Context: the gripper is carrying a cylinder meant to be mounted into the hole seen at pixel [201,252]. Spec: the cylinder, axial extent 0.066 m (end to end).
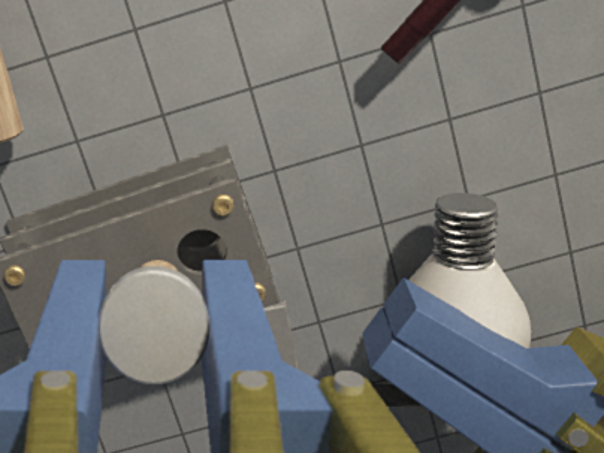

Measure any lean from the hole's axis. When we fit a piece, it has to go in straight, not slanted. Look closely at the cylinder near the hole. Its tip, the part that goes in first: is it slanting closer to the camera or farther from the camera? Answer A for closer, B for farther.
B

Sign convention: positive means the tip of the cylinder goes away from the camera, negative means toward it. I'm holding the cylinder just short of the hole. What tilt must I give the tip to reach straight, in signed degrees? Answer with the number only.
-21

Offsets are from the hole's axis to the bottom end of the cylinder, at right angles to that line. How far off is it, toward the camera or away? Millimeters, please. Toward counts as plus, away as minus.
-4.0 mm

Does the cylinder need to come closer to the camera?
Yes.

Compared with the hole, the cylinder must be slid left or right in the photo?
Right

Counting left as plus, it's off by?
12.3 mm
